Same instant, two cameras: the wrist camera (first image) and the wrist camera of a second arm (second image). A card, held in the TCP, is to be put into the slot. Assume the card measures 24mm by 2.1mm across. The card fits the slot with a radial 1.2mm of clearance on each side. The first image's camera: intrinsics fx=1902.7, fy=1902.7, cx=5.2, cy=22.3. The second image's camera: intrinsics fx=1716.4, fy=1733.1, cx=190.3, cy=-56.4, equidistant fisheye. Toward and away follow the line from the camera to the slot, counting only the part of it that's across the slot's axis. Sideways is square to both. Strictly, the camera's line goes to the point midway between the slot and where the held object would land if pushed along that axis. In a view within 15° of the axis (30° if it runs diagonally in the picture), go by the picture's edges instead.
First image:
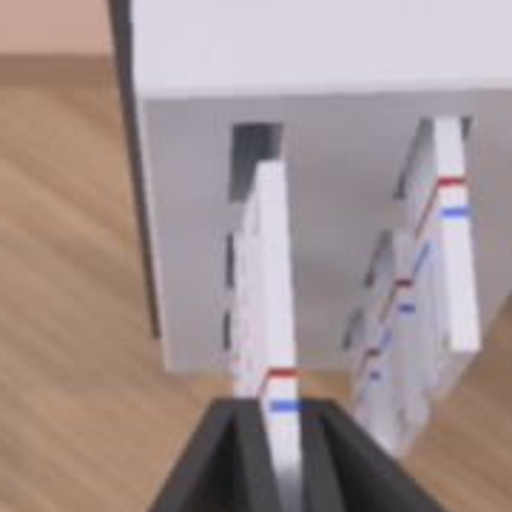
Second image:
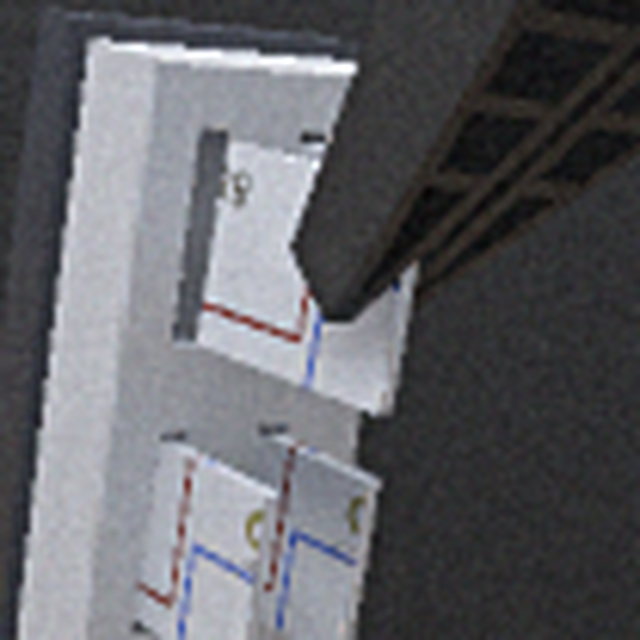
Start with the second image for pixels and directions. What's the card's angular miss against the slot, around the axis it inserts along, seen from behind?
3 degrees clockwise
